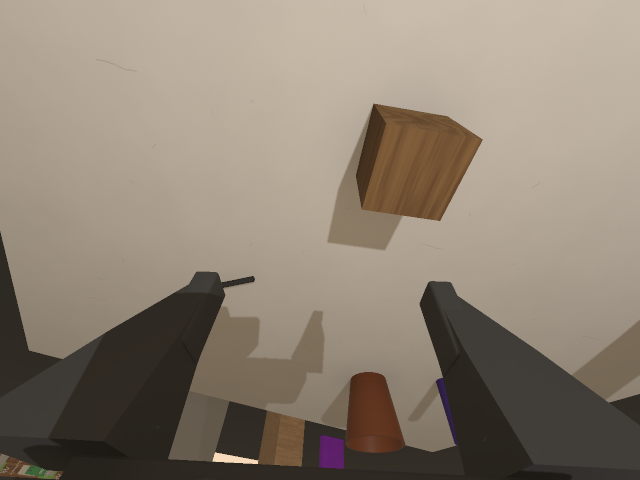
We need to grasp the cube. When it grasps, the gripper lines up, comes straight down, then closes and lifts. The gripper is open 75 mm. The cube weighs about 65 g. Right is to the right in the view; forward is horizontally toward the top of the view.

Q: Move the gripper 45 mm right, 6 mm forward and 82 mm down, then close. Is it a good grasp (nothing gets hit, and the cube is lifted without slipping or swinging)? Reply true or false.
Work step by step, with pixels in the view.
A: Open fingertips: (338, 178) and (463, 182)
Their height above the table: 31 mm
Way in: clear.
The fingers overlap it by 17 mm from their tips.
Width at the pads: 49 mm
Once gripped, the pads press on it about 5° from head-on.
Weight: about 65 g
Center of mass: (406, 161), 9 mm horizontally from the middle of where it's gripped
The pads can hold that.
Answer: true
